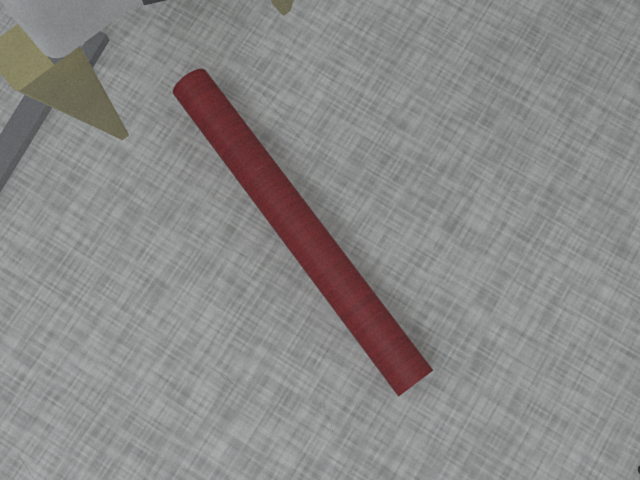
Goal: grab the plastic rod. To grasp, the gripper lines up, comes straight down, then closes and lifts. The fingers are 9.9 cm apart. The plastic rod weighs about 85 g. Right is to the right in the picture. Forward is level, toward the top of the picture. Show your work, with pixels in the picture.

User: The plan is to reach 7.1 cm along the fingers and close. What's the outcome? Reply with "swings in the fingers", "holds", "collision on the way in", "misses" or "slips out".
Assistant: Open fingertips: (149, 173) and (282, 69)
Their height above the table: 0.9 cm
Way in: clear.
The fingers overlap it by 1.5 cm from their tips.
Width at the pads: 2.4 cm
Once gripped, the pads press on it head-on.
Weight: about 85 g
Center of mass: (298, 226), 8.0 cm horizontally from the middle of where it's gripped
The pads can hold that.
Answer: holds
